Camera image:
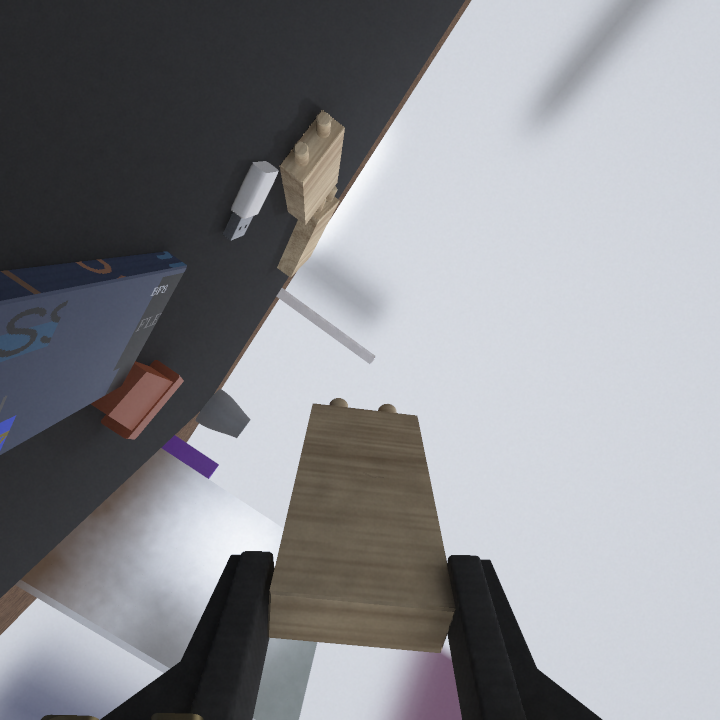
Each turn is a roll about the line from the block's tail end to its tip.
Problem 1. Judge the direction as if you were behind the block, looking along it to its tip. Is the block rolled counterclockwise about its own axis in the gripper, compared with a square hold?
No
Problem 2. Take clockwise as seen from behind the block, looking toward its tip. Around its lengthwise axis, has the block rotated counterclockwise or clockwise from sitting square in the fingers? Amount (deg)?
Clockwise, 7°
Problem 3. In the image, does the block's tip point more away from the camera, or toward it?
Away
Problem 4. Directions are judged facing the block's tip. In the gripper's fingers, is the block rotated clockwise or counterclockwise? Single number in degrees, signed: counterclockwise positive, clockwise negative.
7
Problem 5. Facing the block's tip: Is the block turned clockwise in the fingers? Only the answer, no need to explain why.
No
